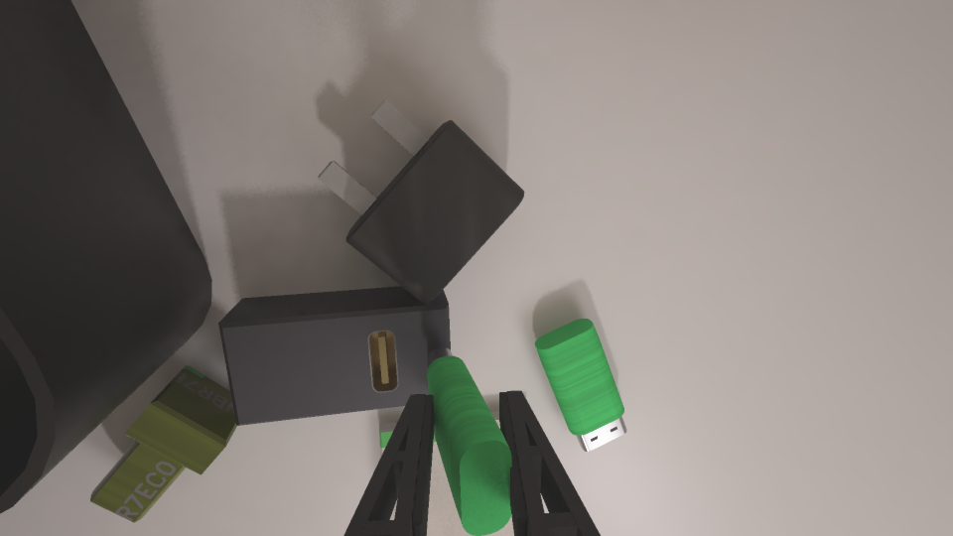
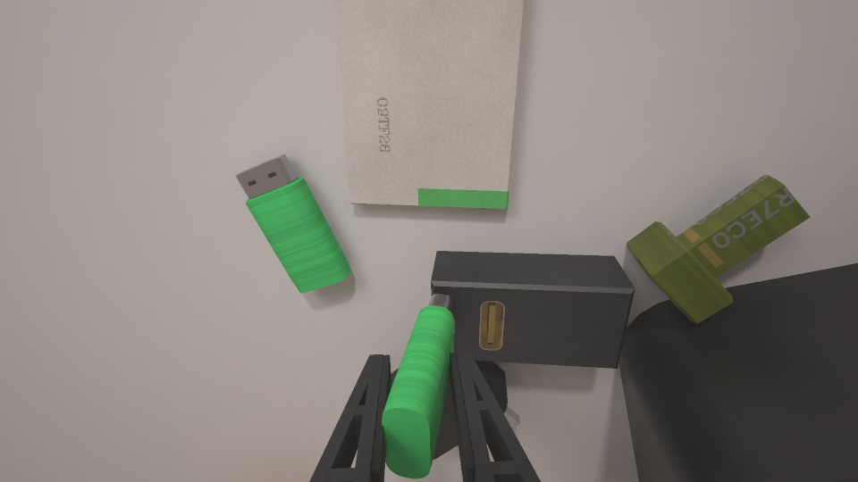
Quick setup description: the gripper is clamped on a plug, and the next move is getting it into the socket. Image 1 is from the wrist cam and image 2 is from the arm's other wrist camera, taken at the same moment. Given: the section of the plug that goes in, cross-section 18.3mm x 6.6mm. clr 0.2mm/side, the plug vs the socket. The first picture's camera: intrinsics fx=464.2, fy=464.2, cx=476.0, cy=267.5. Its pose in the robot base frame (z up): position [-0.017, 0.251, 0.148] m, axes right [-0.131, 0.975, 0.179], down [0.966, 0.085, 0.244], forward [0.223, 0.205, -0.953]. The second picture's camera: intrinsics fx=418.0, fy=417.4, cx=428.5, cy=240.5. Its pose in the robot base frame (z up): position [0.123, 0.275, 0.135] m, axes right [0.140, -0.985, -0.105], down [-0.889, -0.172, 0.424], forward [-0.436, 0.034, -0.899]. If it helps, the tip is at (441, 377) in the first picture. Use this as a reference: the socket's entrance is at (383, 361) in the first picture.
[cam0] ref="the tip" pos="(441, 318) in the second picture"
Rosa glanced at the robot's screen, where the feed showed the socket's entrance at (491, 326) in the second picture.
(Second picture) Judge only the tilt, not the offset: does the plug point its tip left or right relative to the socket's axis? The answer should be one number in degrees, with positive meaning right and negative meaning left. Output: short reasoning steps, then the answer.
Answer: Tip at (441, 318)
30 mm back along its center line: (422, 387)
If it were straight, that would be at (432, 388)
The difference has a component of 9.8 px left
At about 3.96 px/mm, that's 9.8 / 3.96 = 2.5 mm
Its tail end leans asin(2.5 / 30) = 5° that way, so its tip points right
Final answer: +5

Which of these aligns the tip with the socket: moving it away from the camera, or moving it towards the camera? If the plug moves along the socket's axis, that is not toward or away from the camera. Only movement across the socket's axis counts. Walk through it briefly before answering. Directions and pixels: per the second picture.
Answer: The second picture: tip at (441, 318), socket at (491, 326)
The first picture: tip at (441, 377), socket at (383, 361)
Let g be the gap along the axis, d the offset away from the second picture's camera, and s the offset to the right in the second picture
s ≈ -16.1 mm
In the second picture it looks -2.8 mm out along the axis: 0.6 g + 0.8 d + 0.08 s = -2.8
In the first picture it looks 4.6 mm out along the axis: 0.43 g - 0.9 d + 0.08 s = 4.6
Solving: g = 3.8 mm, d = -4.7 mm
Final answer: Away
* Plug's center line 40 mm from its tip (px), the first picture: (477, 466)
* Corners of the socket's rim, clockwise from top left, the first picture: (368, 332), (393, 330), (397, 389), (373, 392)
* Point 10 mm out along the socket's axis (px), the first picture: (383, 378)
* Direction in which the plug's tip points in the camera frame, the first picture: [-0.26, -0.24, 0.94]
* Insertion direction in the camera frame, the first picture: [-0.18, -0.24, 0.95]
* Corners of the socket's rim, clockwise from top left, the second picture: (481, 301), (504, 302), (500, 349), (479, 348)
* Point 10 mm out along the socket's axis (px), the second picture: (492, 346)
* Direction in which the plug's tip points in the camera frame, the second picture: [0.19, -0.42, 0.89]
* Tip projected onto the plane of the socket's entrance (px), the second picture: (442, 311)
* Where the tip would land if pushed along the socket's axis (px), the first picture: (439, 371)
